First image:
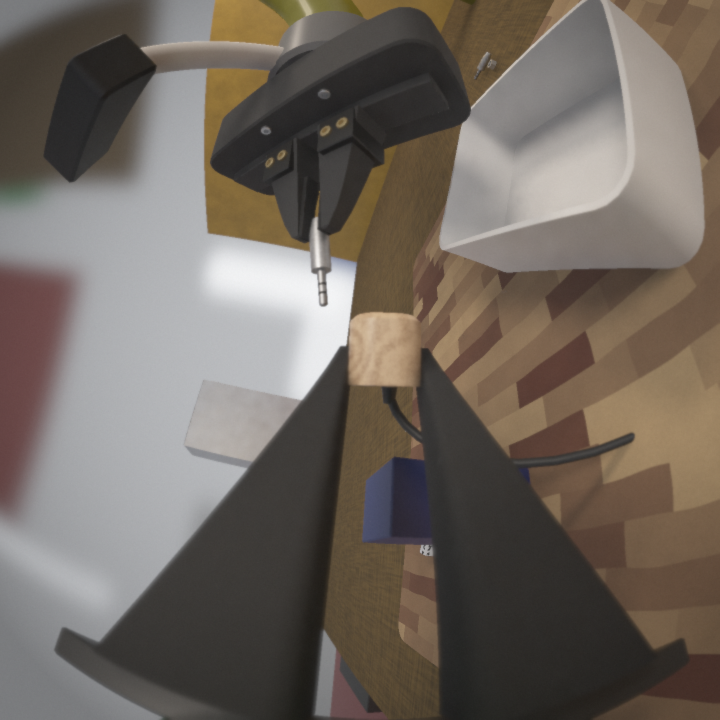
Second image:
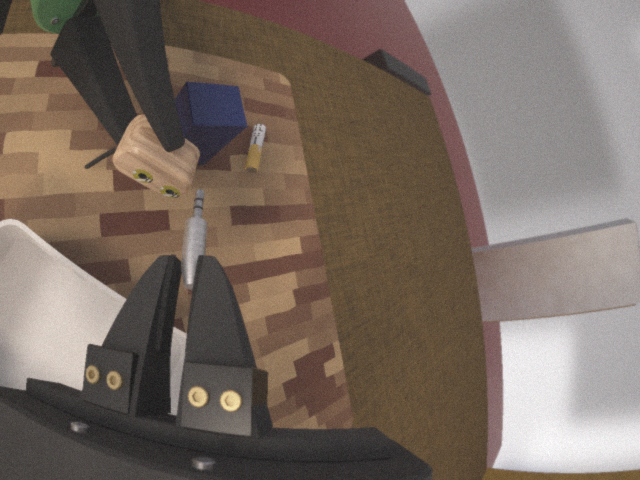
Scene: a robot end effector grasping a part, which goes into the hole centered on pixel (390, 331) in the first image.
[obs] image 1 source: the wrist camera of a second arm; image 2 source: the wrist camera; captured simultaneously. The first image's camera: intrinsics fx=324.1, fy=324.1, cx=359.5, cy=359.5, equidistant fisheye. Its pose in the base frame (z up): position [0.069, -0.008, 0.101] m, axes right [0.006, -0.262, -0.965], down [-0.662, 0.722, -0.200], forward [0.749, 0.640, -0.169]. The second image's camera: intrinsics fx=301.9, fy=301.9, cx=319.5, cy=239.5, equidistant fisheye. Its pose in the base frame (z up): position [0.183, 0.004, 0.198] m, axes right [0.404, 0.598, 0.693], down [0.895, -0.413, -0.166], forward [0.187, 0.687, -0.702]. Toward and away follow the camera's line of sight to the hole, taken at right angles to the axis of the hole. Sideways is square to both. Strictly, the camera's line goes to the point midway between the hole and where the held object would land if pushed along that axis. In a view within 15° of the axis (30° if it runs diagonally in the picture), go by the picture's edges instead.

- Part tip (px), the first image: (323, 305)
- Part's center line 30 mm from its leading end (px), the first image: (319, 234)
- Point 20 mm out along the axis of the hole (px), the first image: (391, 278)
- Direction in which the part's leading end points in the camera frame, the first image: [0.09, 0.99, -0.12]
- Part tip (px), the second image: (200, 191)
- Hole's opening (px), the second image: (169, 191)
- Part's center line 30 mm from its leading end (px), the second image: (192, 266)
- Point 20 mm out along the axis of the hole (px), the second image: (158, 233)
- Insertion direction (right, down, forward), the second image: [0.00, -0.90, 0.44]
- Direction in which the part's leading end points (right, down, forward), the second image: [-0.12, -0.88, 0.47]
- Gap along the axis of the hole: 9.1 mm
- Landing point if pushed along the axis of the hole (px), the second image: (205, 171)
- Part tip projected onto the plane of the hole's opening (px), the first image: (322, 330)
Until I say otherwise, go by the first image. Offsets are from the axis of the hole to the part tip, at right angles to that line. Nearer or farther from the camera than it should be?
farther
